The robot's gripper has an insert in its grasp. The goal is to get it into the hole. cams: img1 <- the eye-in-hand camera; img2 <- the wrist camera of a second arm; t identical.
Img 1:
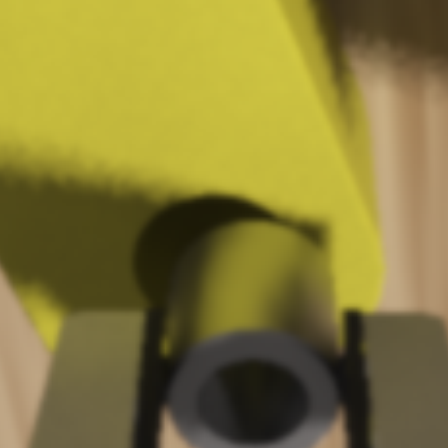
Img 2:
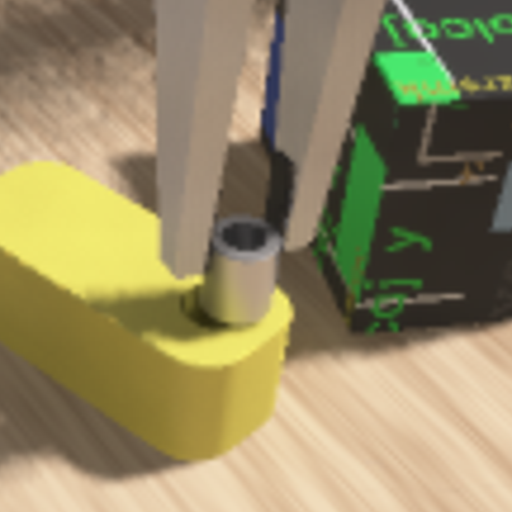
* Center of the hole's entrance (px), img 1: (216, 264)
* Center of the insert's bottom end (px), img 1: (253, 291)
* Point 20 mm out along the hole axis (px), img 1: (211, 424)
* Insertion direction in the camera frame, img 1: [0.00, -0.62, 0.78]
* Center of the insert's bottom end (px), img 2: (235, 300)
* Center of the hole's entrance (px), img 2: (216, 305)
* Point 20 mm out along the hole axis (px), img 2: (227, 215)
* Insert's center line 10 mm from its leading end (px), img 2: (241, 256)
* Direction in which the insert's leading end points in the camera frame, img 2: [-0.04, 0.70, 0.71]
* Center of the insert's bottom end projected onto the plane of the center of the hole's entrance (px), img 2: (234, 306)
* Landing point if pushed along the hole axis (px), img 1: (253, 281)
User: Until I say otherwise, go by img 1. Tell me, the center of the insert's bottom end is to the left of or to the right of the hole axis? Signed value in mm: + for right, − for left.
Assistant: 3.0
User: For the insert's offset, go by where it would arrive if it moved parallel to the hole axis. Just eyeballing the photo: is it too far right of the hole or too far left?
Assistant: It's too far right.
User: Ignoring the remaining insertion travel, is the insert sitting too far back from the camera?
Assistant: Yes.
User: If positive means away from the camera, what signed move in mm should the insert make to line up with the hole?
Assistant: -1.5 mm
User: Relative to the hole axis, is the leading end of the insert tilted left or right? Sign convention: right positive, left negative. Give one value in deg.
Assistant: 0
